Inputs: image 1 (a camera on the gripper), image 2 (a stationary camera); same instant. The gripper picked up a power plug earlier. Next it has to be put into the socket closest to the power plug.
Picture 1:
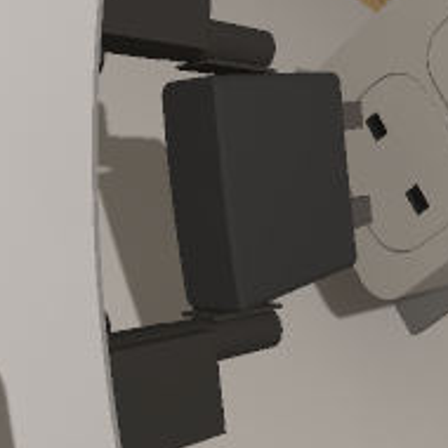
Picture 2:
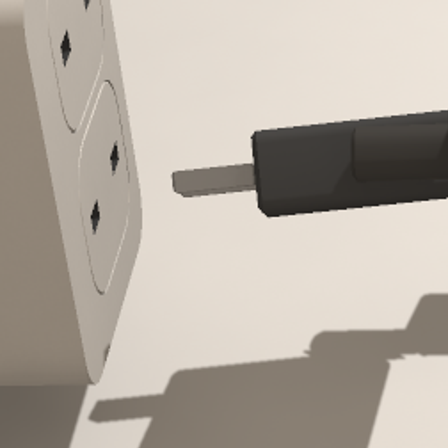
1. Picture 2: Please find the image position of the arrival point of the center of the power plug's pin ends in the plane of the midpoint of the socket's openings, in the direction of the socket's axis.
[105, 187]

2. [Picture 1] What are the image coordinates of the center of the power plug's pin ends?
[360, 162]

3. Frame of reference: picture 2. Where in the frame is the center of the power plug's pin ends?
[176, 185]

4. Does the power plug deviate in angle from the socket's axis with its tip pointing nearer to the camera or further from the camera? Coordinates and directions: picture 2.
nearer

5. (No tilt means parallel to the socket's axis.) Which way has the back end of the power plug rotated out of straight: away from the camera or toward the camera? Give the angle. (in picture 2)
Away from the camera, 8°

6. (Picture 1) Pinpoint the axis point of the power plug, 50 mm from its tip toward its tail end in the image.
[212, 194]

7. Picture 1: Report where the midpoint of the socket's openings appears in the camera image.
[396, 162]

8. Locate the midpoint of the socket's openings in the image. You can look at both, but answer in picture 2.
[105, 187]

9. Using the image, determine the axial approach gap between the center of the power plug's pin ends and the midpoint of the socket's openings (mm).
14 mm

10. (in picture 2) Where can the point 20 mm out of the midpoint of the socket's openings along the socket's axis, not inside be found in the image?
[205, 183]

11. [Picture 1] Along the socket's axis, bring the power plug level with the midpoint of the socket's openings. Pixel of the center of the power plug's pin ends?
[395, 163]

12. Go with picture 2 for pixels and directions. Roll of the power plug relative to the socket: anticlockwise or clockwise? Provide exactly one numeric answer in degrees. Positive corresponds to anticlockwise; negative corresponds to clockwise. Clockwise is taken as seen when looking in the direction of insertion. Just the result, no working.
-33

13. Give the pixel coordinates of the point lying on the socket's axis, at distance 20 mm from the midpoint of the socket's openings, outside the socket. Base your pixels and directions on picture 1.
[345, 161]

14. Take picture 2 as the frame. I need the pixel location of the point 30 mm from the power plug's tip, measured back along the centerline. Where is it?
[329, 168]
